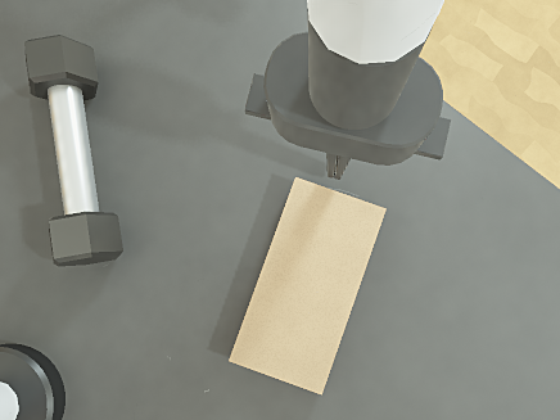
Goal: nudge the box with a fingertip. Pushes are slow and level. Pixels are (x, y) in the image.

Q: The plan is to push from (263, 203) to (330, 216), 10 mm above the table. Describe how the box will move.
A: It slides, and turns clockwise by about 25° (seen from above).
